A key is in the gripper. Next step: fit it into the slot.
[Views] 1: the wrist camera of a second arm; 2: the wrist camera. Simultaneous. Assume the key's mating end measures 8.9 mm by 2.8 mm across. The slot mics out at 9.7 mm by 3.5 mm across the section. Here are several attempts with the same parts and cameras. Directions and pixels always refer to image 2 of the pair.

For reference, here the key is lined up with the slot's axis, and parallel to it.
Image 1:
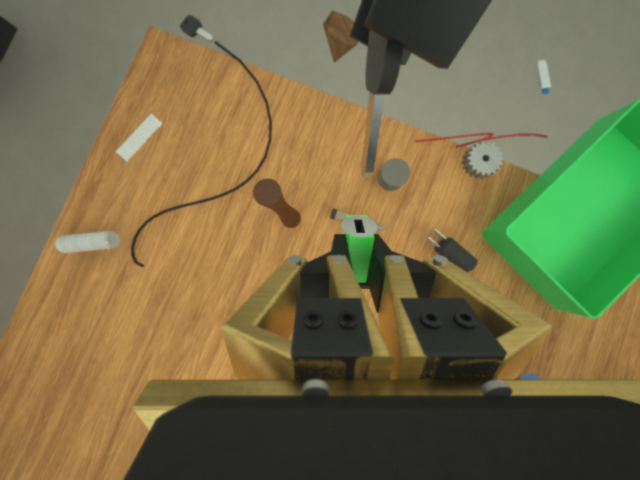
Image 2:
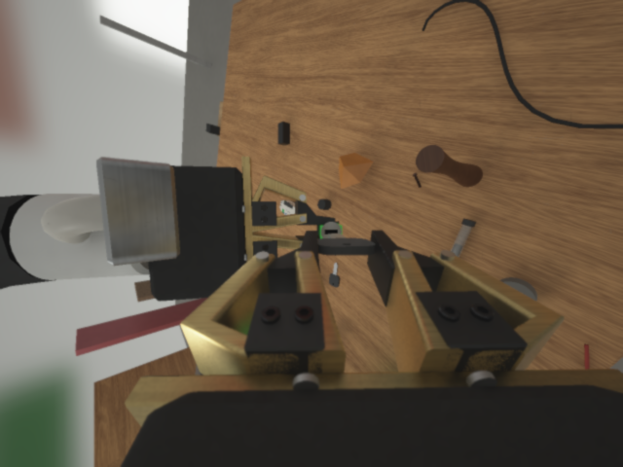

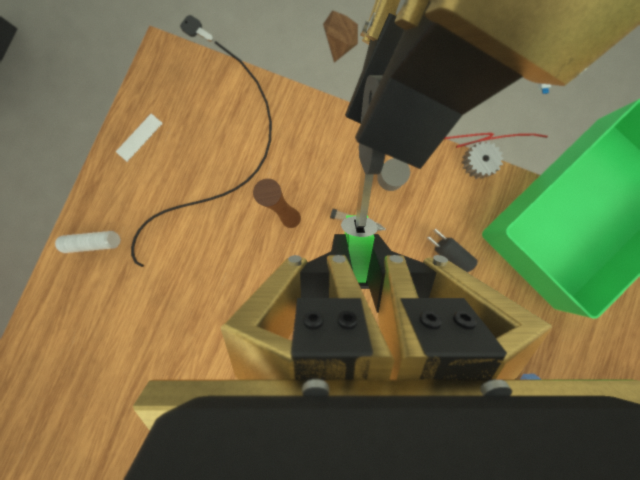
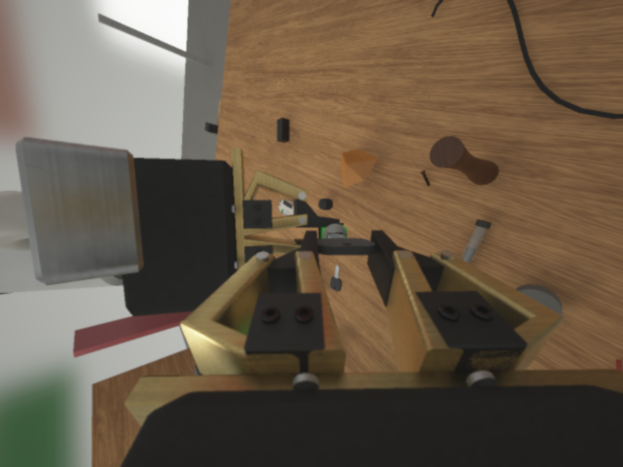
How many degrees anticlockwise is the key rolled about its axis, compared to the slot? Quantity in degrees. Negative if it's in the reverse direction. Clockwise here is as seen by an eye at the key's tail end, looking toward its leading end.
0.0
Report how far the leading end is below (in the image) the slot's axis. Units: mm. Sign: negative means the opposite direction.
0
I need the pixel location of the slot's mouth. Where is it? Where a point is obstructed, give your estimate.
[335, 235]
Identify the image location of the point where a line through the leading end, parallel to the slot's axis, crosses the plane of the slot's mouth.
[334, 235]

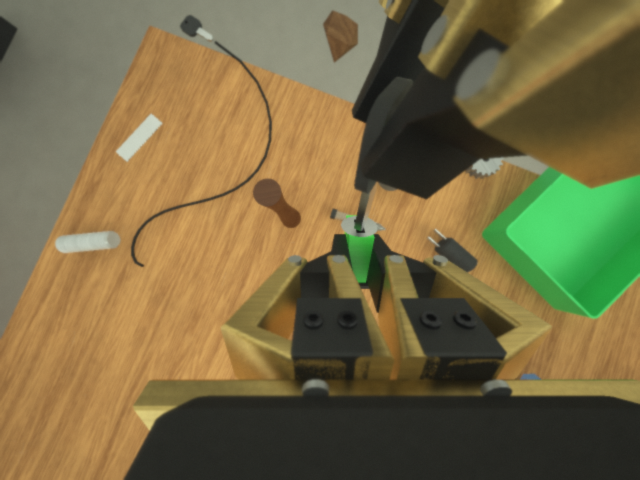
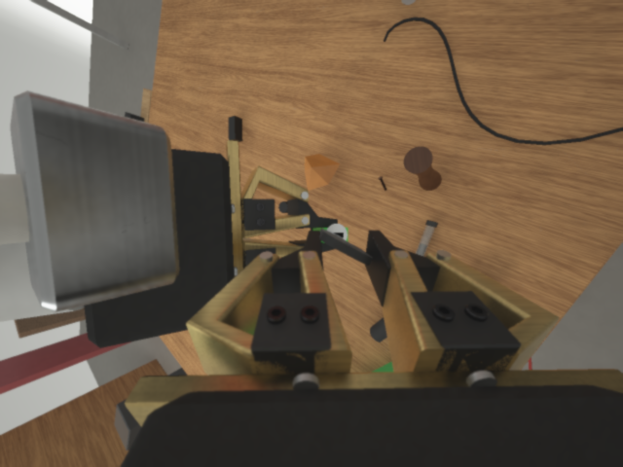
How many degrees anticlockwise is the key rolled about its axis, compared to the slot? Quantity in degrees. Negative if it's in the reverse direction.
-28.7
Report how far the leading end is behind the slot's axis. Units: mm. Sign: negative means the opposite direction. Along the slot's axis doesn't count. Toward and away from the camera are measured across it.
-2
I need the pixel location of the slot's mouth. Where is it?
[336, 235]
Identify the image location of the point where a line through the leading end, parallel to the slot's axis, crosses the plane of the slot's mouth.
[334, 235]
